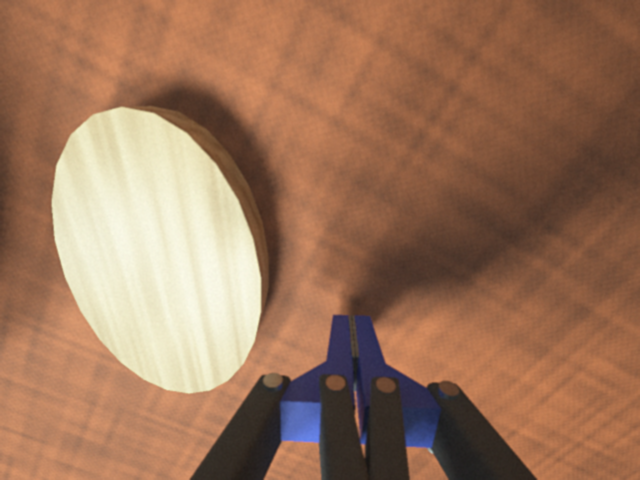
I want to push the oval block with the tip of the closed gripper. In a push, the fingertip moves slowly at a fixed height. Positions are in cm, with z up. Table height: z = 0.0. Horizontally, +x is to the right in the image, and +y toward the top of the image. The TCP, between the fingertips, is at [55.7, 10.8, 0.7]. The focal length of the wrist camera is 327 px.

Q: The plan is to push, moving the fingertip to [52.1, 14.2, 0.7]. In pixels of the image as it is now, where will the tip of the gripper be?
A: [233, 240]

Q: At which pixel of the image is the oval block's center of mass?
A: [172, 266]

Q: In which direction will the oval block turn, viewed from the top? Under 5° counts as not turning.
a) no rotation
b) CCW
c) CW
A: b
